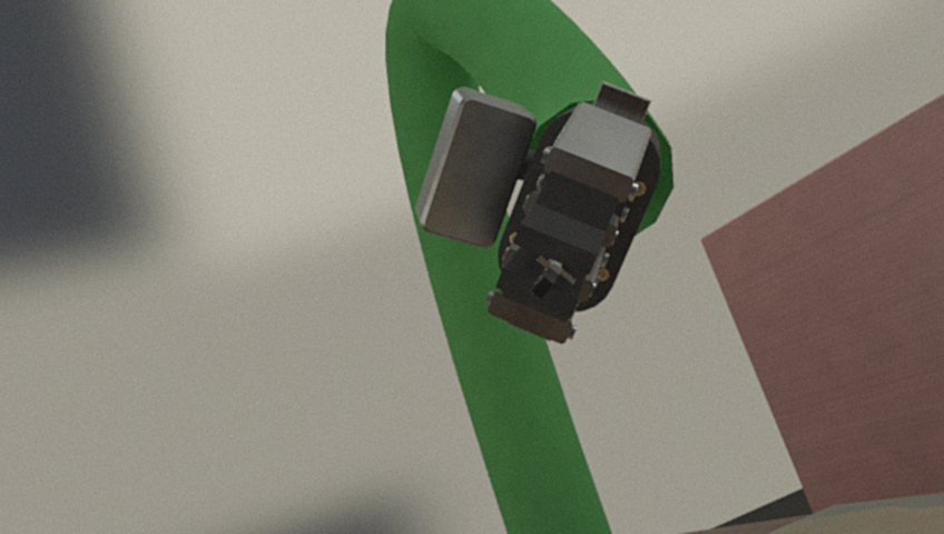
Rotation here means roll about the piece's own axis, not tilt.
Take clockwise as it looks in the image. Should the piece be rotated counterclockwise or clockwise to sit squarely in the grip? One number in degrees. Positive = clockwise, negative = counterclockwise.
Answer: -17.0
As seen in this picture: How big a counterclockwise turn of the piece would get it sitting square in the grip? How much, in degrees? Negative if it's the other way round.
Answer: 17.0
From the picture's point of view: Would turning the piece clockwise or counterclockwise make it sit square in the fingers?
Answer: counterclockwise
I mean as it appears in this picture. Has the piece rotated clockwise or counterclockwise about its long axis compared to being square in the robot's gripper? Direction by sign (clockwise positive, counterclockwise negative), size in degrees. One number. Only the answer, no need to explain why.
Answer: 17.0
